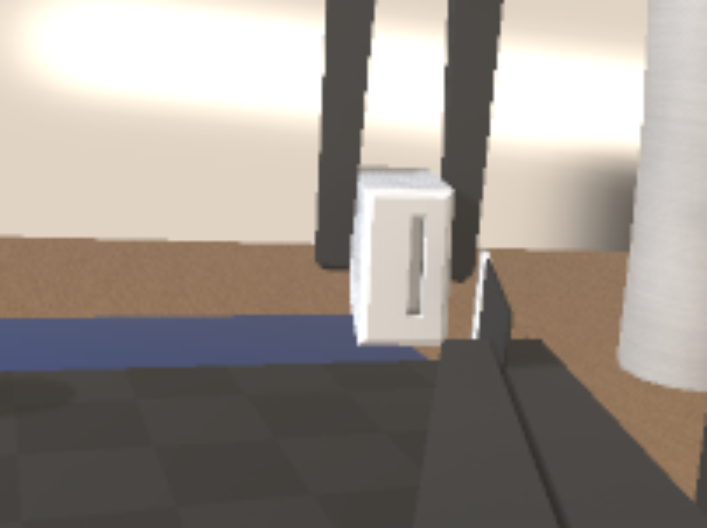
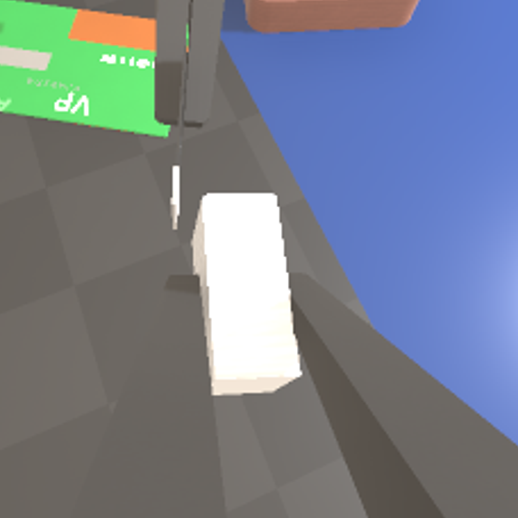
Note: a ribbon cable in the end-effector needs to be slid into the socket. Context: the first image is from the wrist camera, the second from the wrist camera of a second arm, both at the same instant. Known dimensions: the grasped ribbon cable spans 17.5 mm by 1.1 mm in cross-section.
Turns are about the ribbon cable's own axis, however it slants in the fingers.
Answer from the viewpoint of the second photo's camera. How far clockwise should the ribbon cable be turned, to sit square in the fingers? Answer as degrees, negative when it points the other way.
6
